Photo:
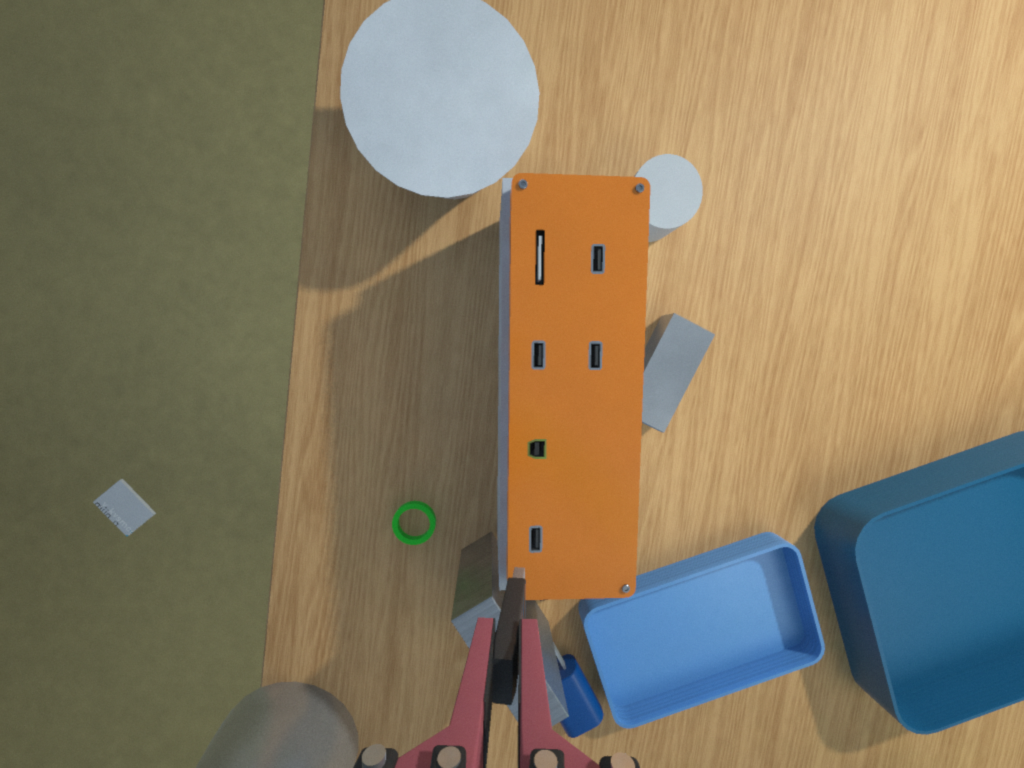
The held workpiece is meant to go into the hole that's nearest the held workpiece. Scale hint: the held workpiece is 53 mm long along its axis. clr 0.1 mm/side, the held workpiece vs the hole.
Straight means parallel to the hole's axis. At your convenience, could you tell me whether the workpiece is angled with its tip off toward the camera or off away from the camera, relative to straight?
Away

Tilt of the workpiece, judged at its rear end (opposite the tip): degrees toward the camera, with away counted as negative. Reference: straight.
3°

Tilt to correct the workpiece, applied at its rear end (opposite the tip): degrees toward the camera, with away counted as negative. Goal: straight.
-3°

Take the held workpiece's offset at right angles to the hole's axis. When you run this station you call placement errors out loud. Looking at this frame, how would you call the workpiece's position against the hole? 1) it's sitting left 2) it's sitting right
1

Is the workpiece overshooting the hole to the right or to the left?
left

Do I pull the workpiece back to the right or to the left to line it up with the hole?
right

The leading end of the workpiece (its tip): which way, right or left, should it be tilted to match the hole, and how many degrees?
Left, 9°

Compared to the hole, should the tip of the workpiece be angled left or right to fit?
Left.
